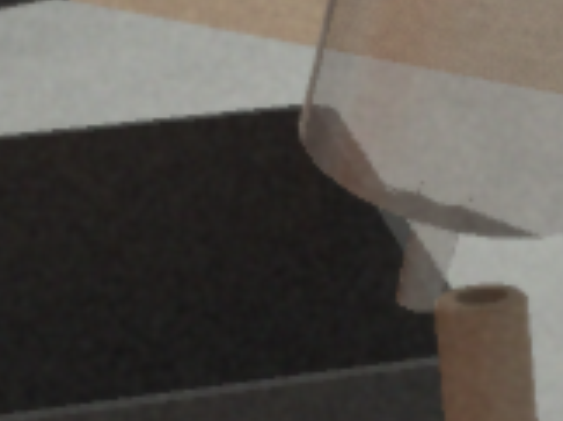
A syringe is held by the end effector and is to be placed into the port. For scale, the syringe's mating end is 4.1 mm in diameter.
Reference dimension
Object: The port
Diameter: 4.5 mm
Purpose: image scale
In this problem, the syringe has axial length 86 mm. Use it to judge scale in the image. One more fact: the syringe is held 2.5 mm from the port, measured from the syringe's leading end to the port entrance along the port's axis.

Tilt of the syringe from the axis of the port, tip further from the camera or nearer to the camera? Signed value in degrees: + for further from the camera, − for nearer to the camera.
13
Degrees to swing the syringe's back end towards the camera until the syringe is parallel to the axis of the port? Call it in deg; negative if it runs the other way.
-13
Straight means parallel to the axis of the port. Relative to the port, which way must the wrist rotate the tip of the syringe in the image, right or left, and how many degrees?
Right, 18 degrees
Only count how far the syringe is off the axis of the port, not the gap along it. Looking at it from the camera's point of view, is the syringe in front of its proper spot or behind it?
front
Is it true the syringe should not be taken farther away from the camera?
No
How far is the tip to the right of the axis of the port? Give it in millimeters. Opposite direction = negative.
-5
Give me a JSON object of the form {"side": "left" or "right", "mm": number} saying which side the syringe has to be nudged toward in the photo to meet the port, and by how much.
{"side": "right", "mm": 5}
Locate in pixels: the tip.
(416, 300)
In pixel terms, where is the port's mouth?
(480, 296)
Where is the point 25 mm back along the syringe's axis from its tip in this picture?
(491, 20)
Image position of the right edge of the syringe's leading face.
(436, 304)
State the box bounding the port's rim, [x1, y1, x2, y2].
[453, 288, 508, 304]
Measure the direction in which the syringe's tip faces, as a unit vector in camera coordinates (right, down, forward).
[-0.31, 0.84, 0.45]
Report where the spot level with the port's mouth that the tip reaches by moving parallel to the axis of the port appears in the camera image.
(419, 330)
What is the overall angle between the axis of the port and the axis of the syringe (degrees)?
22°
